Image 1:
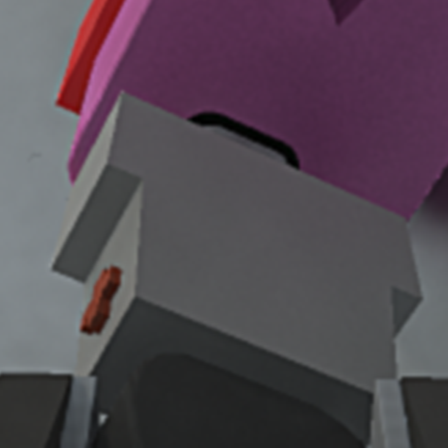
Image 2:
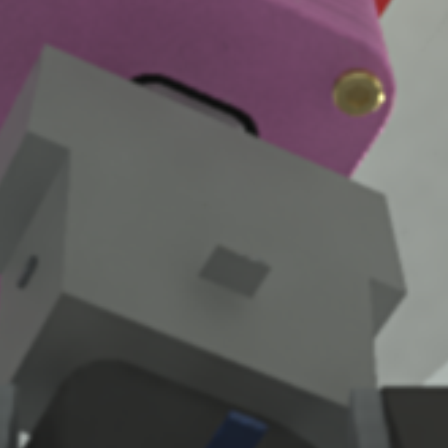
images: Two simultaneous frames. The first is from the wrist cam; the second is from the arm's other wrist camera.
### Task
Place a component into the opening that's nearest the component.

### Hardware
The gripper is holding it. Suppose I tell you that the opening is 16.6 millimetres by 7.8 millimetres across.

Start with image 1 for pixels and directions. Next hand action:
It's lined up and straight, so slide it straight in.
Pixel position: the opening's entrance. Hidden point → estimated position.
(238, 152)
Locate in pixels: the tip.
(239, 155)
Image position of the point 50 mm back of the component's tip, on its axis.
(235, 413)
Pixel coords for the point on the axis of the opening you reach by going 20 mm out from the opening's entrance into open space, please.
(237, 235)
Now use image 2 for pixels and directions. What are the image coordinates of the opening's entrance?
(186, 122)
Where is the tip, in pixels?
(186, 119)
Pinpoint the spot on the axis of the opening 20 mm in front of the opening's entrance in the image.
(185, 222)
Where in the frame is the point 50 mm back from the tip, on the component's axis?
(183, 432)
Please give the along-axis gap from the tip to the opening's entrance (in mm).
0 mm
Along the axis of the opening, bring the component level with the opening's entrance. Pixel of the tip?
(186, 119)
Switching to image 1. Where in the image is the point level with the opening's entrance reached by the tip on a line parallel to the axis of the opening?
(239, 154)
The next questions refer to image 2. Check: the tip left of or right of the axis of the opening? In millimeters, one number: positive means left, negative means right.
0
